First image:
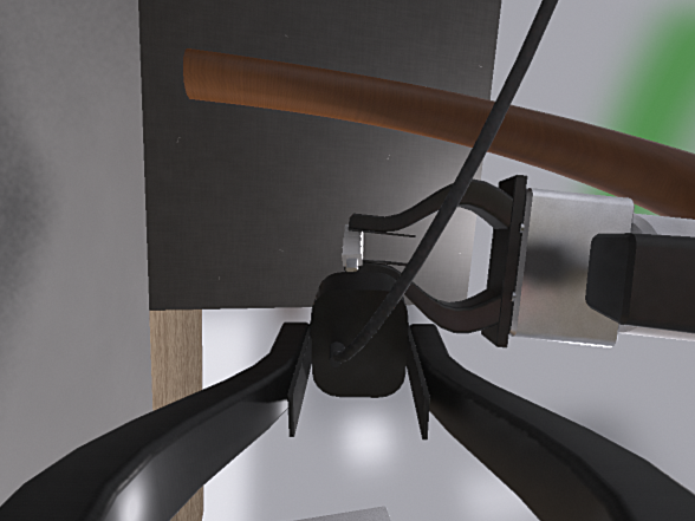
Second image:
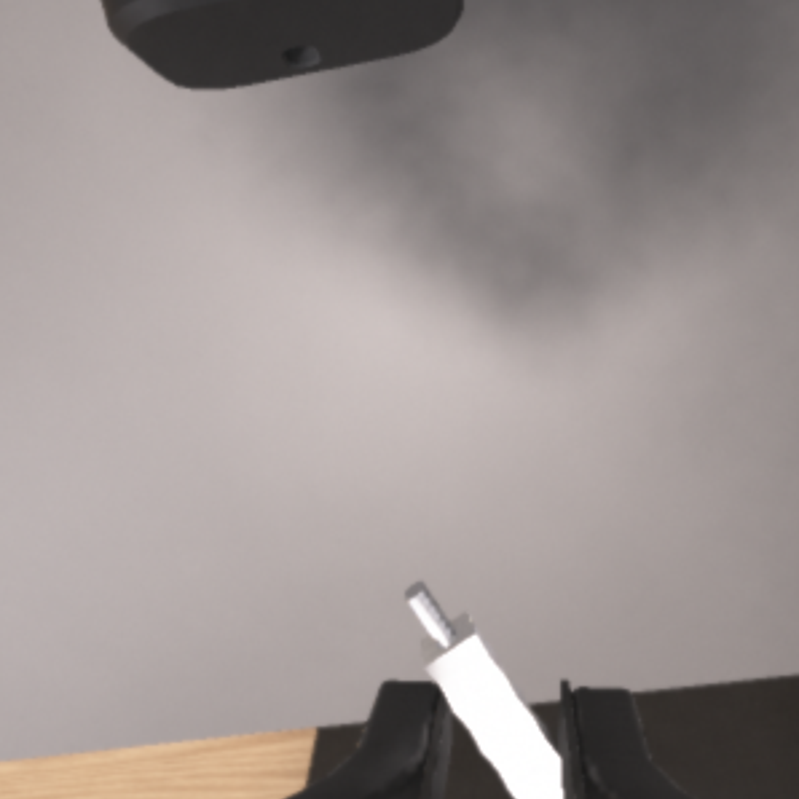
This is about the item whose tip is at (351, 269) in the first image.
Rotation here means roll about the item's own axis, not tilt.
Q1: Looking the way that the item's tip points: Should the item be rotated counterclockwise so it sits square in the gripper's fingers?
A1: yes
